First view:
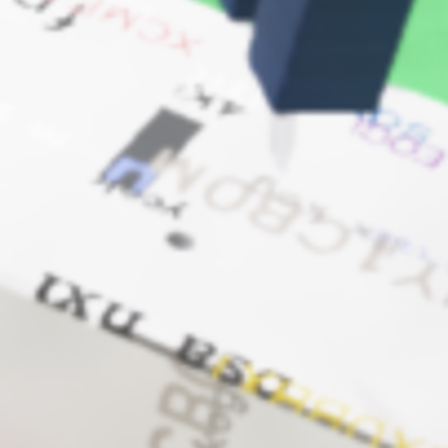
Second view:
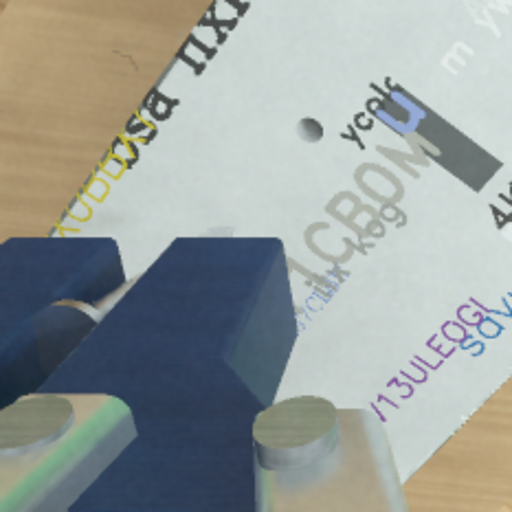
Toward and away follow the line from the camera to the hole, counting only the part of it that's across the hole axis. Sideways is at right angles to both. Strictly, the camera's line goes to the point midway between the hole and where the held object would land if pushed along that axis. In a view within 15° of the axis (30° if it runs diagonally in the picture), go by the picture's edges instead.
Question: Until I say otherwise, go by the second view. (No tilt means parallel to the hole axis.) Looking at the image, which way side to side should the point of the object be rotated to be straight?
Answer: Left
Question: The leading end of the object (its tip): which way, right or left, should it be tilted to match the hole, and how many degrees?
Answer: Left, 8°
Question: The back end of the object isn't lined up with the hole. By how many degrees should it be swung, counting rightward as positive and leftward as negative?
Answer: +8°
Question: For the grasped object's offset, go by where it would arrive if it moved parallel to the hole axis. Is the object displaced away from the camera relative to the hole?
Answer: Yes
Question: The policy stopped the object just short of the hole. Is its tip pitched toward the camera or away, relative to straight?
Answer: Its tip is pitched away from the camera.
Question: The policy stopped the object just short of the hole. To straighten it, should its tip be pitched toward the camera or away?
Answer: Its tip should be pitched toward the camera.
